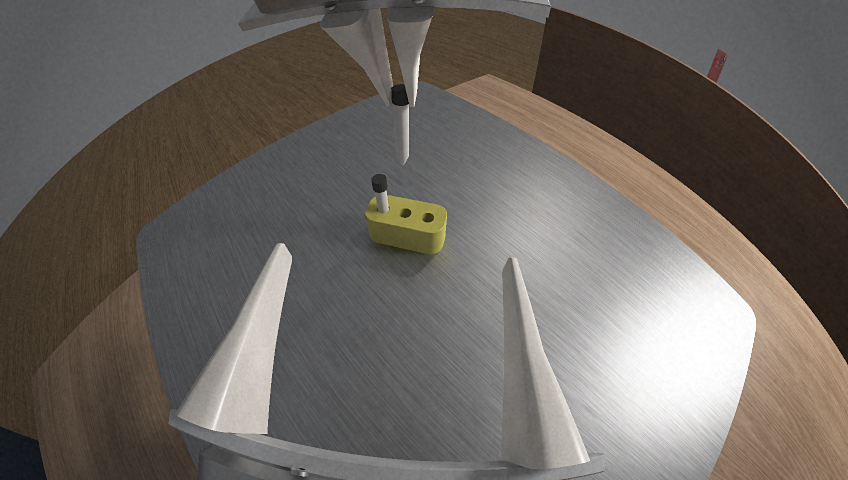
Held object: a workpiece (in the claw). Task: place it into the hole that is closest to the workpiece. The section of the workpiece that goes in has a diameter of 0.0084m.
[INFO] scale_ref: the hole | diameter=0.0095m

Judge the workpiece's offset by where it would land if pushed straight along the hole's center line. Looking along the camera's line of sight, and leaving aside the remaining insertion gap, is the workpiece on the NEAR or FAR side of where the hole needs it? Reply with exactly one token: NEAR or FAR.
FAR
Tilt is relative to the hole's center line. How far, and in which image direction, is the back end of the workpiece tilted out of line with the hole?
2° to the right
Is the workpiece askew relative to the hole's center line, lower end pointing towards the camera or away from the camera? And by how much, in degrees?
0°
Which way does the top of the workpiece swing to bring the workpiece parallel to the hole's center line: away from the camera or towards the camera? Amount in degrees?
0°
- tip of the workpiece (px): (402, 164)
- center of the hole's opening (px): (405, 212)
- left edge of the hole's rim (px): (398, 213)
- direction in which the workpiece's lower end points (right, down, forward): [-0.03, 0.60, 0.80]
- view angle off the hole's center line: 42°
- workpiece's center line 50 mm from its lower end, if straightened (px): (398, 95)
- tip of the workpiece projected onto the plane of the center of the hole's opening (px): (405, 210)
